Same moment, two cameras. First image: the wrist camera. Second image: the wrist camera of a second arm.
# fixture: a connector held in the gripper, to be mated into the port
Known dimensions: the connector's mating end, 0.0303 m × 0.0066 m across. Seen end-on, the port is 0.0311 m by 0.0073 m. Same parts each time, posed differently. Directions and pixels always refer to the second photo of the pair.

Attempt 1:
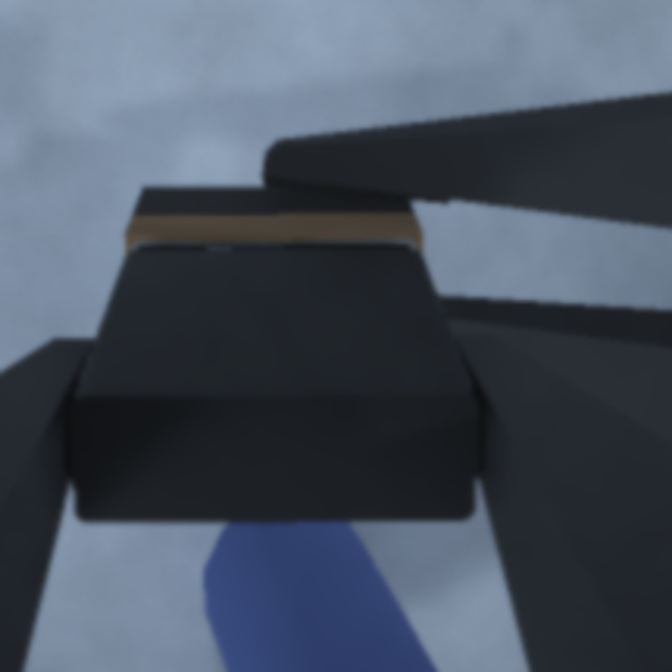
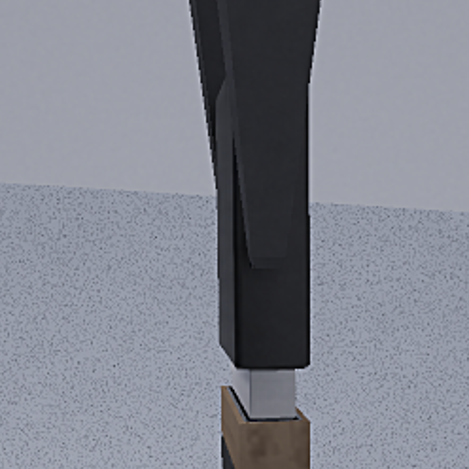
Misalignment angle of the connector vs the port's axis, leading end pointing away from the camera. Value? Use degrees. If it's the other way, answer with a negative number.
0

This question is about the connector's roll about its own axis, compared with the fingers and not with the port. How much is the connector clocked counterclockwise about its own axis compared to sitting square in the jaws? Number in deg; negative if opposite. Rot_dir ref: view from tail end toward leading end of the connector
0
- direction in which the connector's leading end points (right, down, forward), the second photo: [0.01, 1.00, 0.09]

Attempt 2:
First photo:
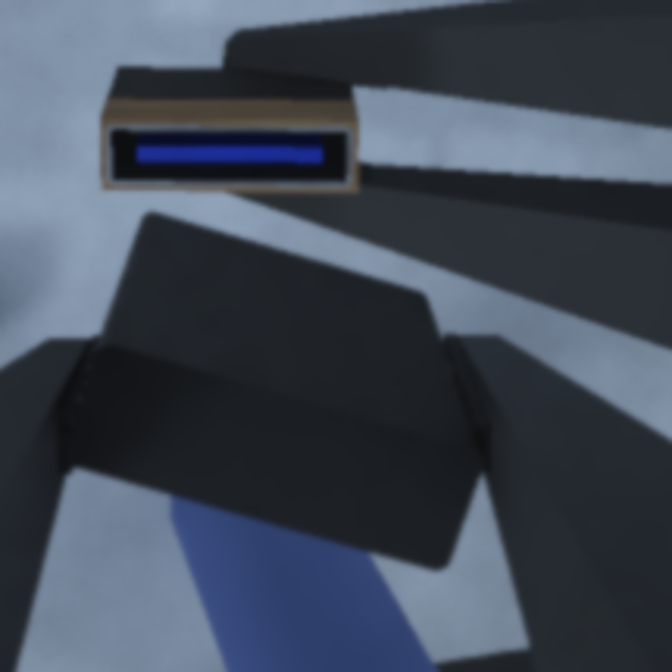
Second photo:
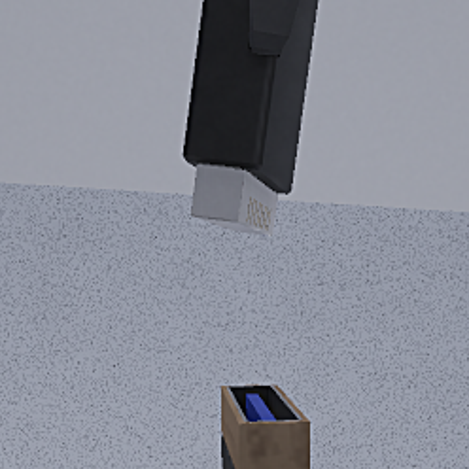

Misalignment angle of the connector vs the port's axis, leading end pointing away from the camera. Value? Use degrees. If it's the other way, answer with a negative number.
-1

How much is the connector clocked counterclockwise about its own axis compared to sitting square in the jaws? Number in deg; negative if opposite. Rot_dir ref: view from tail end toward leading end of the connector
-17
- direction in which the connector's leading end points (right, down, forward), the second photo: [-0.14, 0.99, 0.07]

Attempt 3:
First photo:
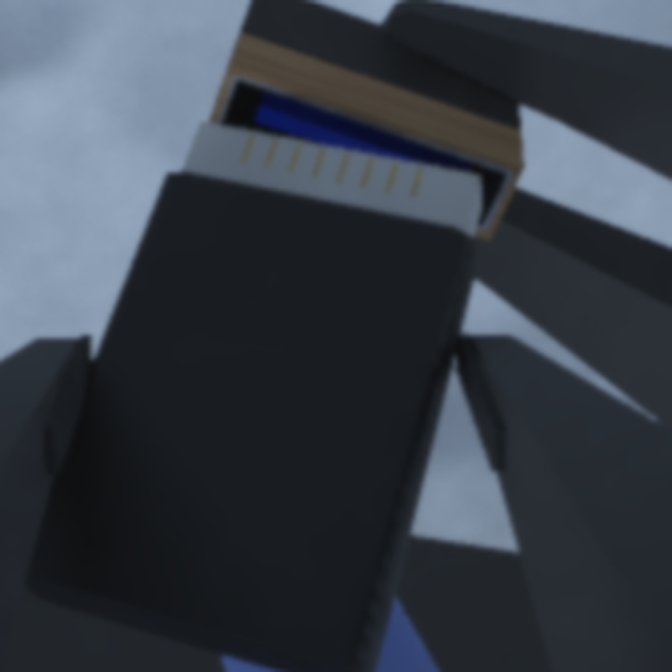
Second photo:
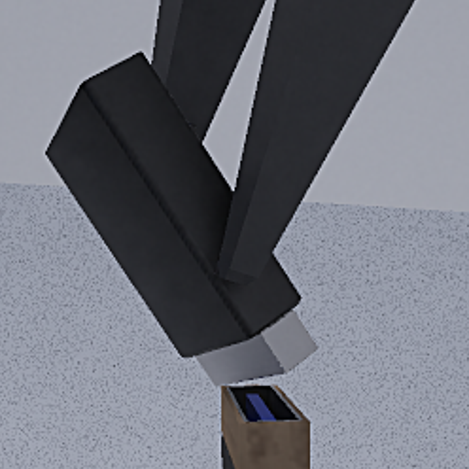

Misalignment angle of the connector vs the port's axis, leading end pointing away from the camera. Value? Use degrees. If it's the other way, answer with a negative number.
+3

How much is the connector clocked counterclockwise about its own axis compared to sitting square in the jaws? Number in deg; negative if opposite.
+8
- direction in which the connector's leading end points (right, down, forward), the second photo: [0.54, 0.83, 0.12]

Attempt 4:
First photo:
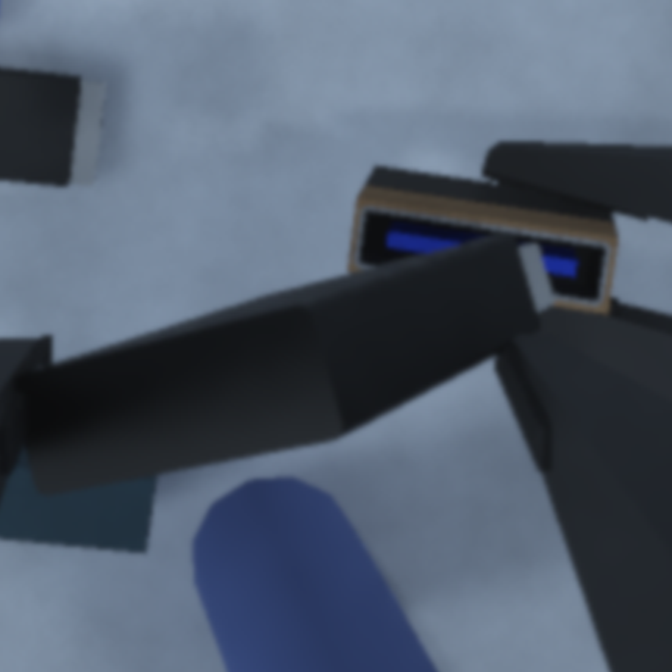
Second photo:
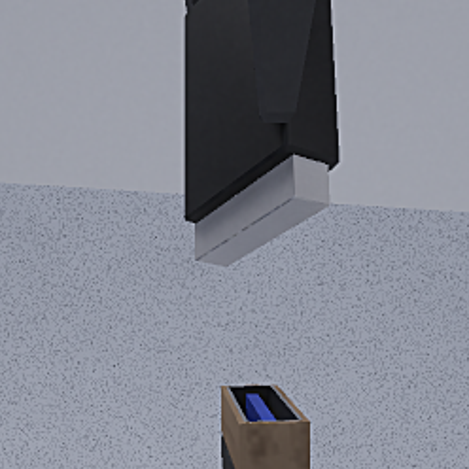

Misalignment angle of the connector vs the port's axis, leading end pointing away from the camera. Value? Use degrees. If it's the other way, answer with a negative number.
-22

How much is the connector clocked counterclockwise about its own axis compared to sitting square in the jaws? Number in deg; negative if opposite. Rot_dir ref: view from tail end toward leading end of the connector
+18
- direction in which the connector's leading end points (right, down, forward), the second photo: [0.03, 0.96, -0.28]

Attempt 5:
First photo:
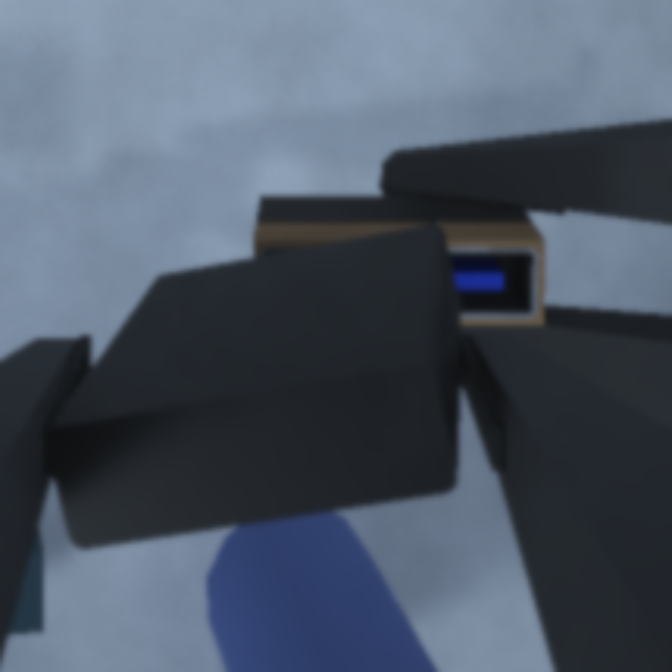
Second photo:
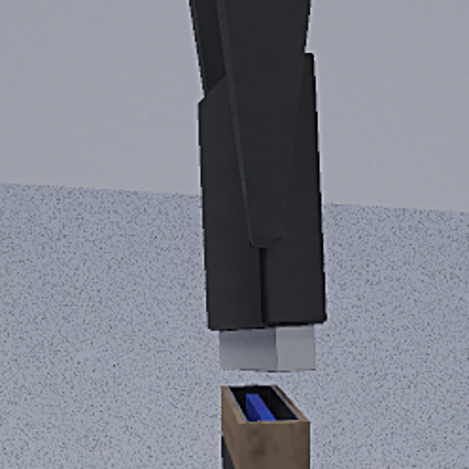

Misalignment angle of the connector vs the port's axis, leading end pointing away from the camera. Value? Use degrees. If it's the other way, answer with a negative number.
-6

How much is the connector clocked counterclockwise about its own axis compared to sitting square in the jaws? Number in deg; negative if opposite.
+13
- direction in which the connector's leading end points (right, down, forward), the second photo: [0.05, 1.00, -0.01]

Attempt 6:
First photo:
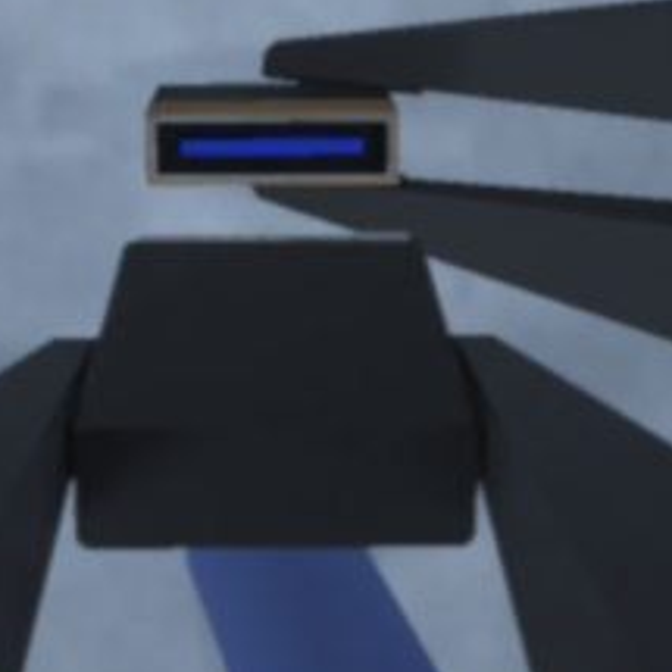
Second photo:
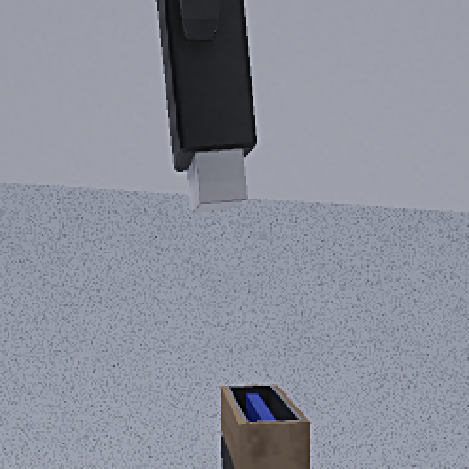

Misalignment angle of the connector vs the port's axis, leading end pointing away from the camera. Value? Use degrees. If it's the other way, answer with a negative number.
+1

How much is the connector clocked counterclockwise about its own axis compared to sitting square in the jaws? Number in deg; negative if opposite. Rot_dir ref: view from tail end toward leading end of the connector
0
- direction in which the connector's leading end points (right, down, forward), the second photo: [0.10, 0.99, 0.10]
